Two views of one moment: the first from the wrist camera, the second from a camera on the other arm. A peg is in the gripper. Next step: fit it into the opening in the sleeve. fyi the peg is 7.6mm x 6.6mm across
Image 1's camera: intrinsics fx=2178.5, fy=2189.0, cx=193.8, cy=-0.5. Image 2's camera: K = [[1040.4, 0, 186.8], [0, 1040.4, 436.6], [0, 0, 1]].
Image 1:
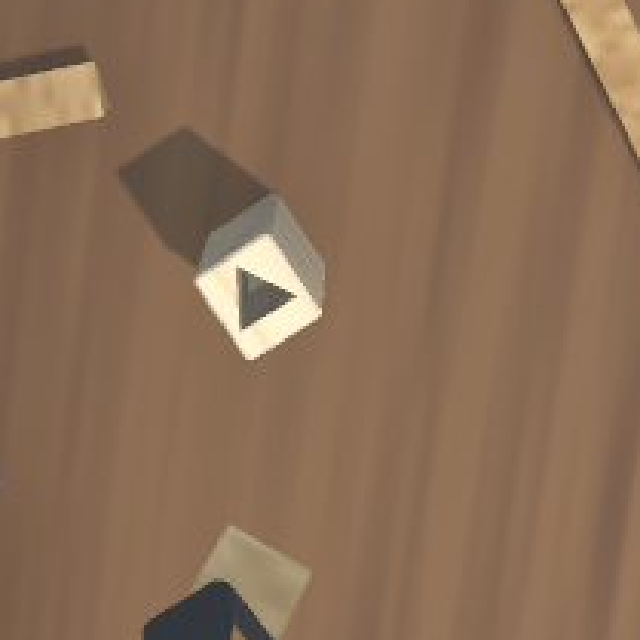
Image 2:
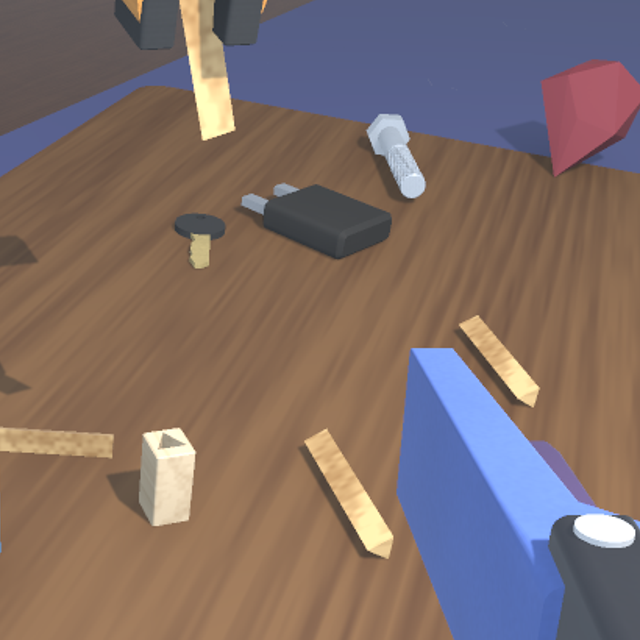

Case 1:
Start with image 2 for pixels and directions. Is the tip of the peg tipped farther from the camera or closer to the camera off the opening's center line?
farther

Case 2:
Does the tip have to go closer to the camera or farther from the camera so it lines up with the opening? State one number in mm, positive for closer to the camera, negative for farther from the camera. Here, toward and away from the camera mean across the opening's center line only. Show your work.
Image 2: tip at (214, 132), opening at (169, 442)
Image 1: tip at (259, 568), opening at (257, 298)
Let g be the gap along the axis, d the offset away from image 2's camera, and s the offset to the right in image 2
s ≈ 4.4 mm
In image 2 it looks 67.3 mm out along the axis: 0.82 g + 0.57 d - 0.01 s = 67.3
In image 1 it looks 21.1 mm out along the axis: 0.26 g - 0.9 d - 0.35 s = 21.1
Solving: g = 83.0 mm, d = -1.2 mm
Answer: -1.2

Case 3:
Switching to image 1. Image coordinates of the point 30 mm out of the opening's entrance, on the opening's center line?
(242, 372)

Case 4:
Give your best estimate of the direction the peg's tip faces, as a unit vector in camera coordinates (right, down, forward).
[0.29, -0.25, 0.92]

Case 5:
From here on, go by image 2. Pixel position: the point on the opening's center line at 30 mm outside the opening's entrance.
(177, 341)

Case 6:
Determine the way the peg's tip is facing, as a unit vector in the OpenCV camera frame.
[0.17, 0.76, 0.63]

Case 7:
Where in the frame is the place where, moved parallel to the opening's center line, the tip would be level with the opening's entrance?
(185, 446)

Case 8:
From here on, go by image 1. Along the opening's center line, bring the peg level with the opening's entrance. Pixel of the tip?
(295, 301)

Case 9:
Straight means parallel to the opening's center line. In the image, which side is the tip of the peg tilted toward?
Right

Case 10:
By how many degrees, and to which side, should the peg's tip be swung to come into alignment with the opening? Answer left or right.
11 degrees, left
